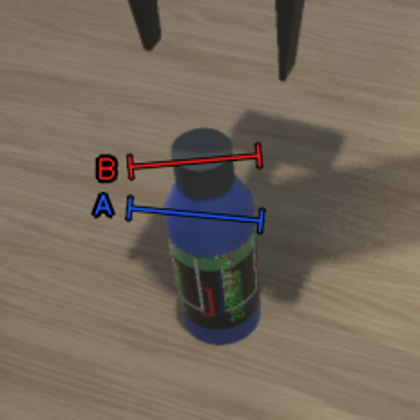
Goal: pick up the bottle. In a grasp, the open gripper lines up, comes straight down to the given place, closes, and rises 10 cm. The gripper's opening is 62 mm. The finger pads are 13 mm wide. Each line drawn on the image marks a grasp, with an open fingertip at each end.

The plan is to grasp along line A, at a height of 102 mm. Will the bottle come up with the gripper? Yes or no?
No
